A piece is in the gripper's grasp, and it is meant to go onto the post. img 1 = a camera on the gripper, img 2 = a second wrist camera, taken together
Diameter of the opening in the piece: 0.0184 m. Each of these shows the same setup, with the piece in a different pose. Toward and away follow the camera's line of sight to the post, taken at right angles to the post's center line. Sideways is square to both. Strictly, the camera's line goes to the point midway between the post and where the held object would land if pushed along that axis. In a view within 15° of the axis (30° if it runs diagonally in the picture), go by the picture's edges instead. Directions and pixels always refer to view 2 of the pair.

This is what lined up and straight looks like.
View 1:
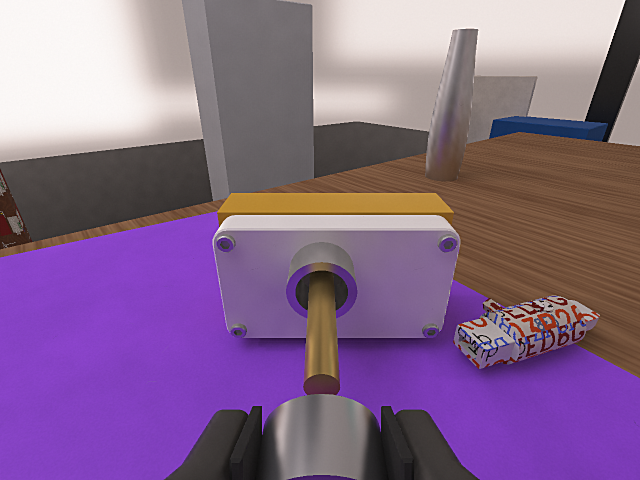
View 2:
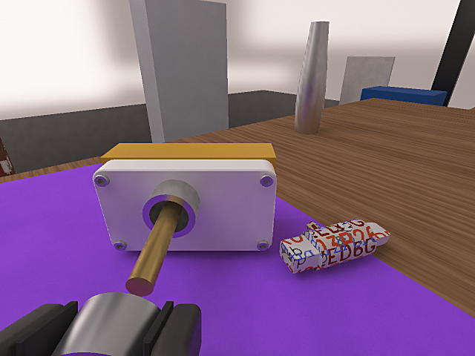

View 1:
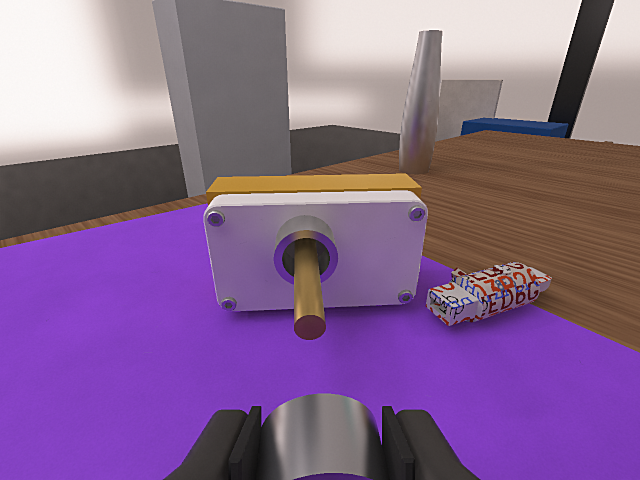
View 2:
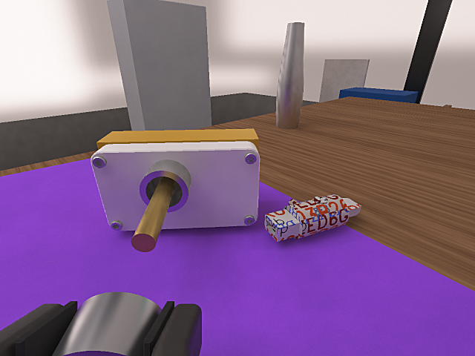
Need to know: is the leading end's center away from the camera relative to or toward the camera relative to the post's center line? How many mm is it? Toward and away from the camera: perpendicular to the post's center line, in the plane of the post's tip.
away, 4.2 mm
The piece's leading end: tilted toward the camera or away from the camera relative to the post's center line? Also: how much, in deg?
0.0 degrees
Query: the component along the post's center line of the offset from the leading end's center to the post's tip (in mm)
27.8 mm

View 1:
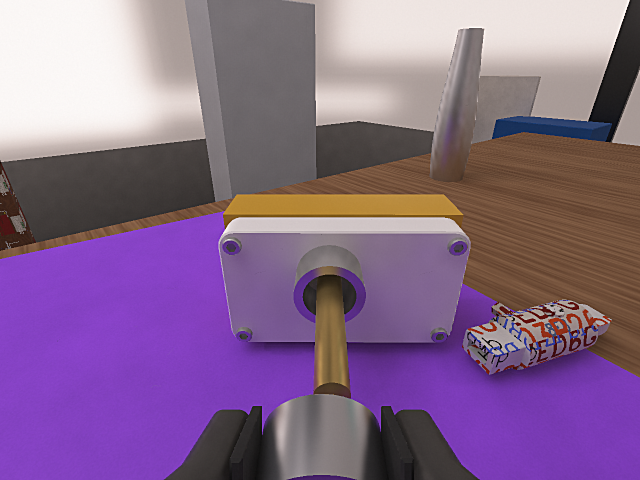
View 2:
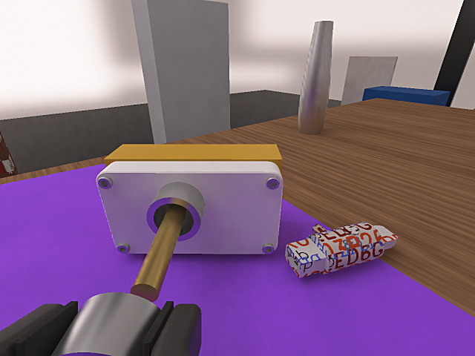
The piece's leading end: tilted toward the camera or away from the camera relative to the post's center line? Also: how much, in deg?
away, 0.2 degrees
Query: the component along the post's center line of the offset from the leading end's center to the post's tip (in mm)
9.3 mm

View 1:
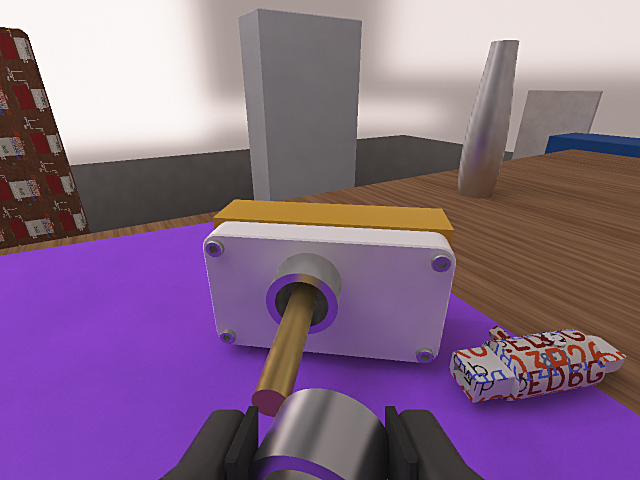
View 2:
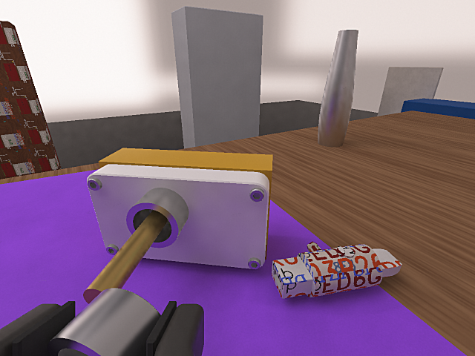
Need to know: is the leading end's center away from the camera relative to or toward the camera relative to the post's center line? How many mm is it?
toward, 8.5 mm
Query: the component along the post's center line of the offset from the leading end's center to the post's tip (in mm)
5.7 mm
